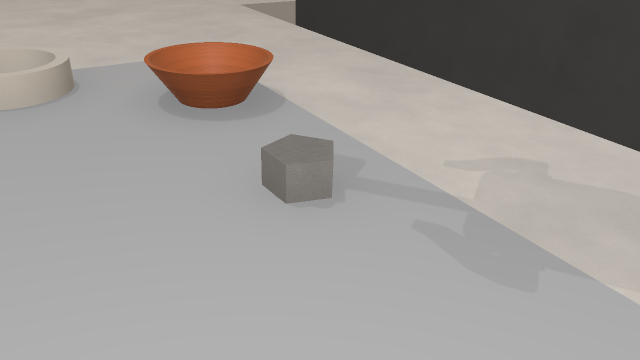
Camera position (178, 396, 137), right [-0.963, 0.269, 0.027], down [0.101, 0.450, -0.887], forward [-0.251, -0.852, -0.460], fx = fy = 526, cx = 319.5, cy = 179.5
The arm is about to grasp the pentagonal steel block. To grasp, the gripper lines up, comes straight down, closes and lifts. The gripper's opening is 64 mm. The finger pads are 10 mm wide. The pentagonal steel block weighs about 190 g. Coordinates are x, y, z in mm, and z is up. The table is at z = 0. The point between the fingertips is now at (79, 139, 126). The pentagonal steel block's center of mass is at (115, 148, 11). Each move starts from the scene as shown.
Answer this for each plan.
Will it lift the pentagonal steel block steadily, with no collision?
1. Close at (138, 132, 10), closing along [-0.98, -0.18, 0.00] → No
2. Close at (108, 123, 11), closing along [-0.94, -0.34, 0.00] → No
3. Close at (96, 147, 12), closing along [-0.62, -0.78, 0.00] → No
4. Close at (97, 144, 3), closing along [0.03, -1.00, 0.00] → No
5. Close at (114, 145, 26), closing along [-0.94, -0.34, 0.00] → No
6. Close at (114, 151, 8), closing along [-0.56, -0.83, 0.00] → Yes
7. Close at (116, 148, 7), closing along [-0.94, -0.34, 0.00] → Yes
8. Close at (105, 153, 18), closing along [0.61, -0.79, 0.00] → Yes
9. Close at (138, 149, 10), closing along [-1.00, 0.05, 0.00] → No
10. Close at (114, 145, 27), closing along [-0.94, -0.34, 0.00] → No
